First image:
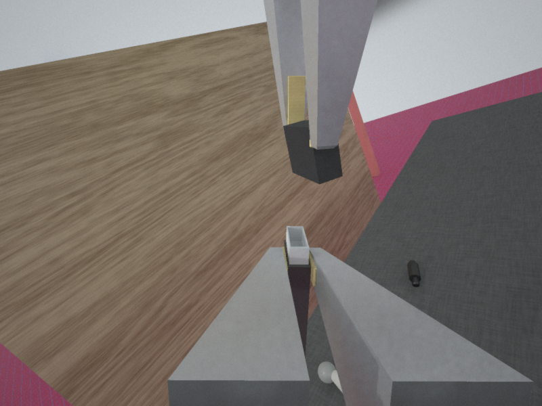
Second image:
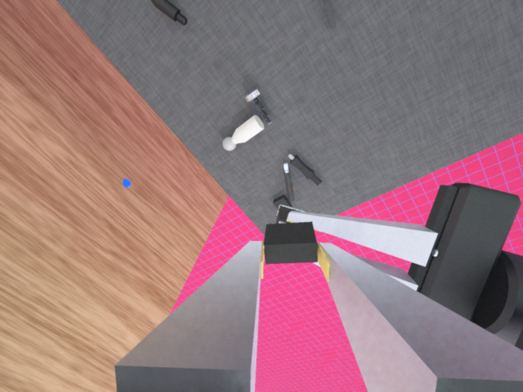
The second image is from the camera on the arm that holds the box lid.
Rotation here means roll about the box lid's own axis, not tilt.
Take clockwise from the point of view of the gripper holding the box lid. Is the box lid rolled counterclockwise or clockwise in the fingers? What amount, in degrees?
6.8° counterclockwise
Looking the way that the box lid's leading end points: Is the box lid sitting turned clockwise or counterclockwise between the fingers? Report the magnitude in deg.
6.8° counterclockwise
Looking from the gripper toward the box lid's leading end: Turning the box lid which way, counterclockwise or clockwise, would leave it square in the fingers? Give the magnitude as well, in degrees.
6.8° clockwise
